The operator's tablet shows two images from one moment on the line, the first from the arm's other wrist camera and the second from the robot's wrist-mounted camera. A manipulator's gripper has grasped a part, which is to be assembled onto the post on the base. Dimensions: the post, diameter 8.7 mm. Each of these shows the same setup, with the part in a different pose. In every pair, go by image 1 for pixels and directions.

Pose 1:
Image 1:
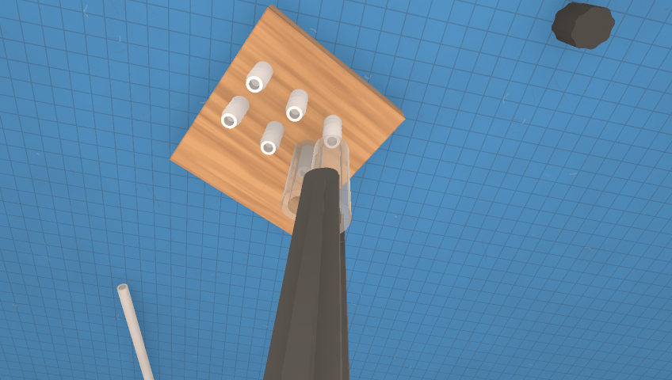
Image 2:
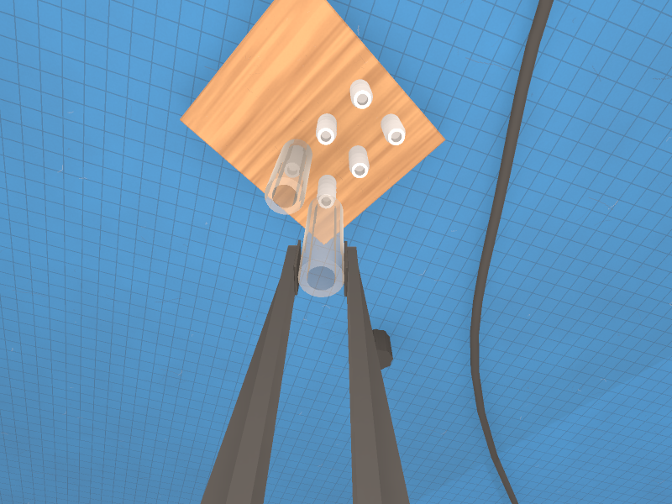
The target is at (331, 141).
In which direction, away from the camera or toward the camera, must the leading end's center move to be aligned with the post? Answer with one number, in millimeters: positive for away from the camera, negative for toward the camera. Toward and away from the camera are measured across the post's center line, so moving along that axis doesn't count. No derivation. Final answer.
0
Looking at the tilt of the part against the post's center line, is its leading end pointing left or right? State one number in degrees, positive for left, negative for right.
0
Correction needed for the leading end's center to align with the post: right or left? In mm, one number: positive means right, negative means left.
0
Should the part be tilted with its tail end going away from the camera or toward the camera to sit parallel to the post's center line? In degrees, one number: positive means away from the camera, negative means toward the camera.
0
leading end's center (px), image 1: (331, 150)
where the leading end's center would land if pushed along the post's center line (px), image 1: (331, 141)
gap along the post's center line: 9 mm

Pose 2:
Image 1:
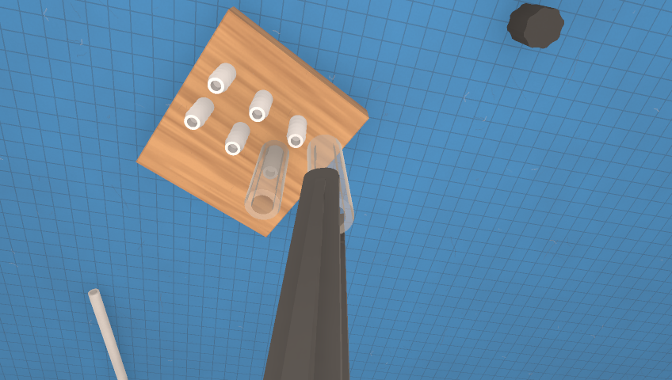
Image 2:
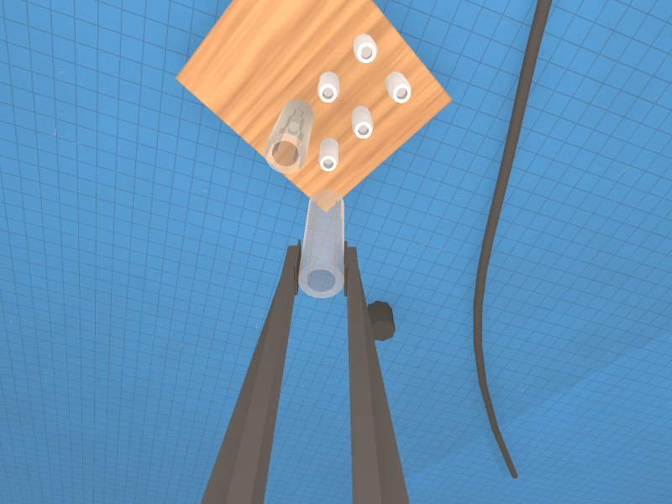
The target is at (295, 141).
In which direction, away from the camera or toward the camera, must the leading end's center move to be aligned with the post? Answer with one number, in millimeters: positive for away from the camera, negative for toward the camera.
2
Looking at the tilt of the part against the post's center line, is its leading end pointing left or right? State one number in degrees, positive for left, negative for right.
2
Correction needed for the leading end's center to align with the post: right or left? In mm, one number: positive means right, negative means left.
-13
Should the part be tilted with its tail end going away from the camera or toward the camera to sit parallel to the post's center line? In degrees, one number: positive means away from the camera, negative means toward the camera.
0
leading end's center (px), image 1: (324, 150)
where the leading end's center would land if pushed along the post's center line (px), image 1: (324, 138)
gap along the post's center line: 12 mm
